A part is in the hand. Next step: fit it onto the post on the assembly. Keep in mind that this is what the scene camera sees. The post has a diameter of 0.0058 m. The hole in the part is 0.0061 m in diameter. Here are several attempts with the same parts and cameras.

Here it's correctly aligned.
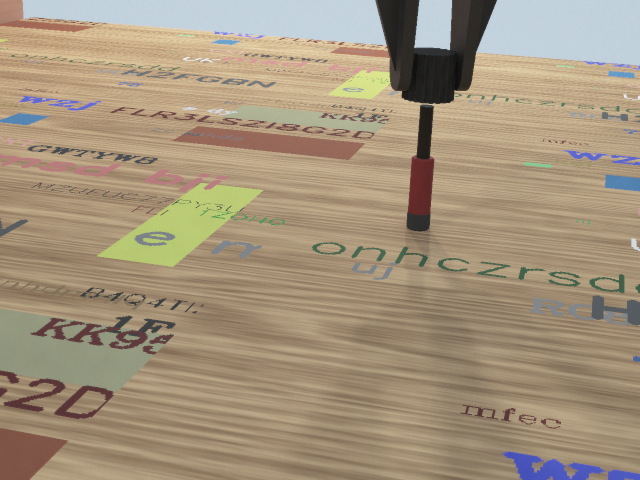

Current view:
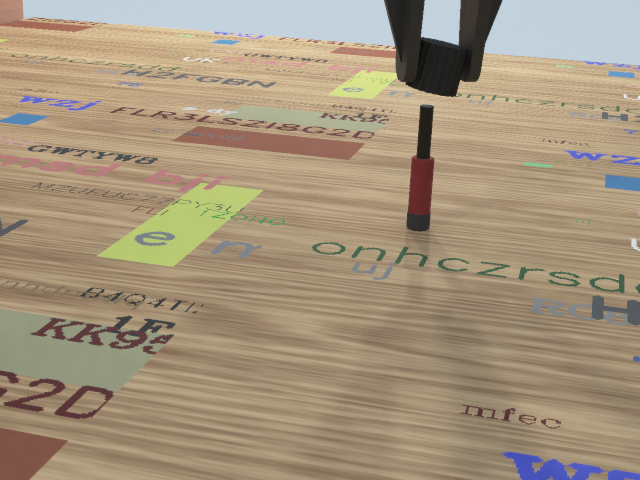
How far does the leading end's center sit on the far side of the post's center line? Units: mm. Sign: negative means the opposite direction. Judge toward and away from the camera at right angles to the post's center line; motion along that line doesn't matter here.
2.2
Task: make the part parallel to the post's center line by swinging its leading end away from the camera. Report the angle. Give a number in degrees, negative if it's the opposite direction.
2
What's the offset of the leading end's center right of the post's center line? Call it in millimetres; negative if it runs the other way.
1.0
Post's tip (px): [427, 105]
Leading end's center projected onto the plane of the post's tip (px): [429, 105]

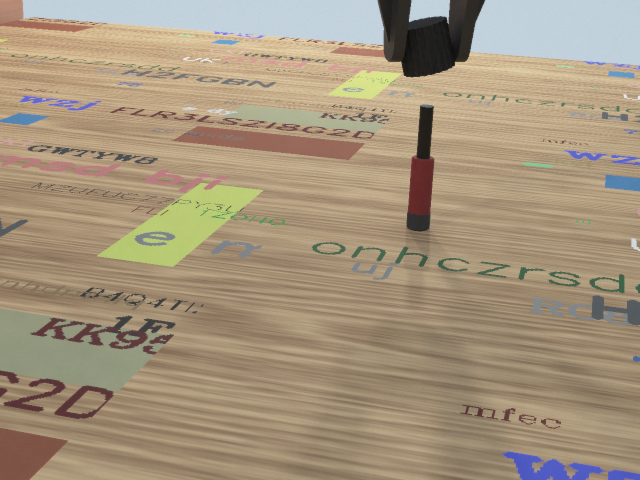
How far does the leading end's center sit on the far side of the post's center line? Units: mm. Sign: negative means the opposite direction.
3.3
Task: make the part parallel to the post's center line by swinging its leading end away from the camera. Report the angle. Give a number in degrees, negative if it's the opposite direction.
-3
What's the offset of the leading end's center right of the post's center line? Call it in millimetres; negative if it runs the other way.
-0.1
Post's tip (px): [427, 105]
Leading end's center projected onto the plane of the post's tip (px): [426, 104]

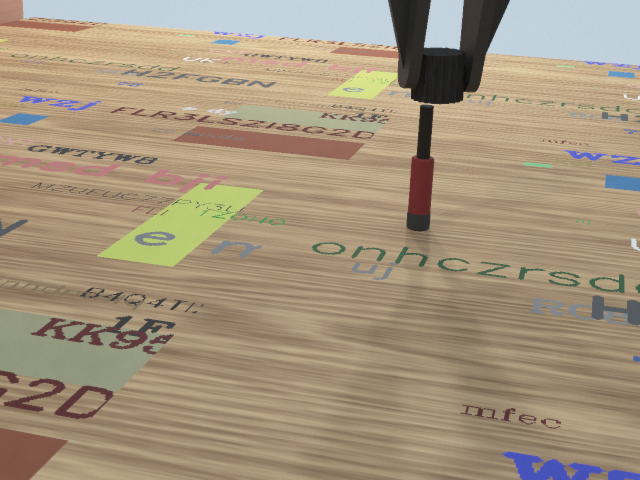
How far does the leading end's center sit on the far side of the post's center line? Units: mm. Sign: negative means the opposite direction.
2.1
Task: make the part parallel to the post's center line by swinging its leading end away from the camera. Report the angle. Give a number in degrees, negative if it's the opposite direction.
-1
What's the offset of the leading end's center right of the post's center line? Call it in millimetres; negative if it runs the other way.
3.9
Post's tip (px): [427, 105]
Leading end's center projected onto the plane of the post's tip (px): [436, 105]

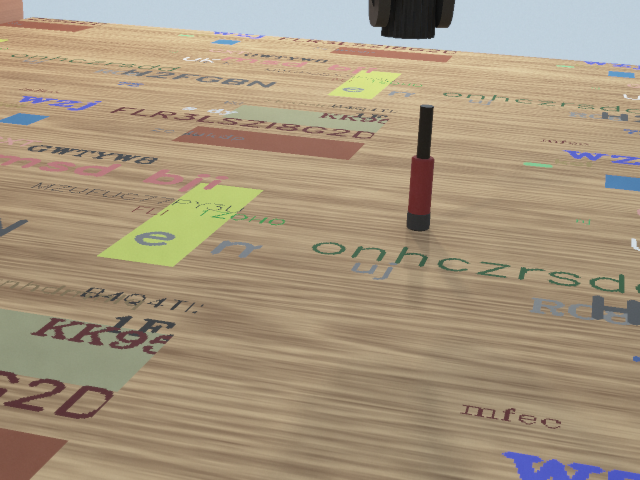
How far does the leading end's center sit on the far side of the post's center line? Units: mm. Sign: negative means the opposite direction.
-3.1
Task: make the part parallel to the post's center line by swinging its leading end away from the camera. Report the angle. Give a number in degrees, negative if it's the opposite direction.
2
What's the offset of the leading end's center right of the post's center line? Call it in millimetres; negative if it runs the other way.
-10.0
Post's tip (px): [427, 105]
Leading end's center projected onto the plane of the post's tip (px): [403, 106]

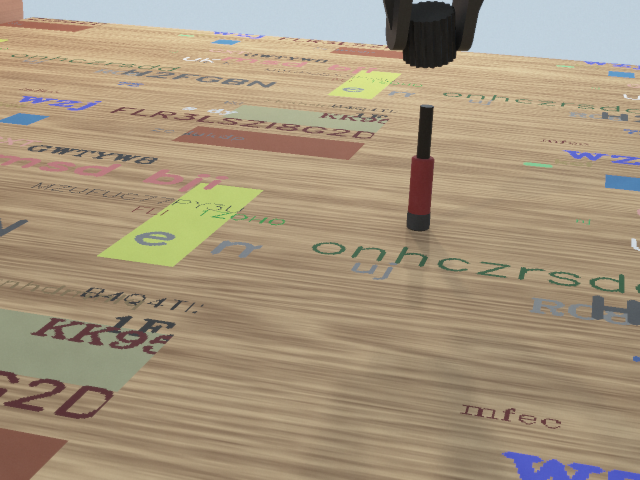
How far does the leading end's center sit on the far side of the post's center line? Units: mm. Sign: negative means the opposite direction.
-3.7
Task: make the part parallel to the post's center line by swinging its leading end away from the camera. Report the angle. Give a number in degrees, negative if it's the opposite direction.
-16
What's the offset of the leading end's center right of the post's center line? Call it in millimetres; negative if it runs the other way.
-0.4
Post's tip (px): [427, 105]
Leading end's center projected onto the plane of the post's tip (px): [425, 107]

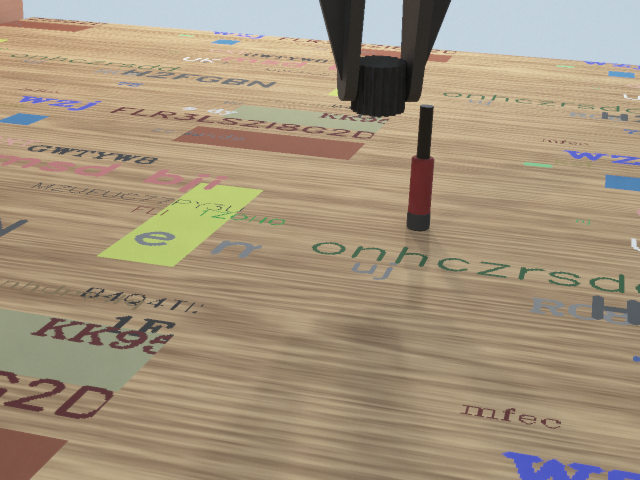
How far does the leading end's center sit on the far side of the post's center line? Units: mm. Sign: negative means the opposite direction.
-17.1
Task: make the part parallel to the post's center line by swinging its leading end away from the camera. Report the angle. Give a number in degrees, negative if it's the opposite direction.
-4
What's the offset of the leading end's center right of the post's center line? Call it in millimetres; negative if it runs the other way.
-20.3
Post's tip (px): [427, 105]
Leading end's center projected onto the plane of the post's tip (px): [377, 111]

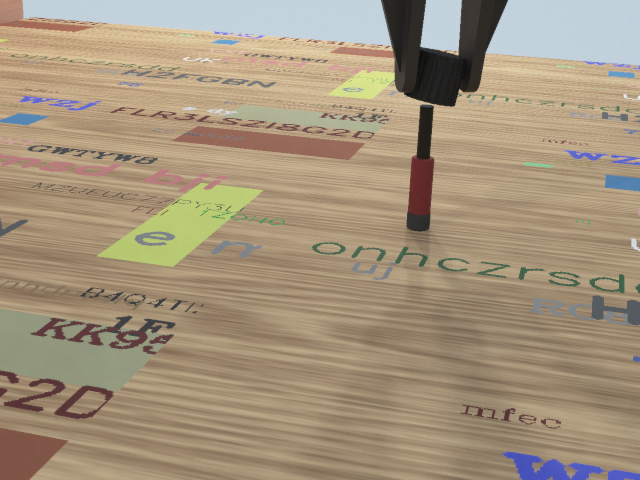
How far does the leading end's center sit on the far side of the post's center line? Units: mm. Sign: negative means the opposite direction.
-2.3
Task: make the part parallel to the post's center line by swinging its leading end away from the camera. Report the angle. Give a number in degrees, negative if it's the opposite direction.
4
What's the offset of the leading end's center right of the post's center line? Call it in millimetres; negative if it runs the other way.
0.8
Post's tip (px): [427, 105]
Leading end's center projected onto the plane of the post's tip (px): [428, 107]
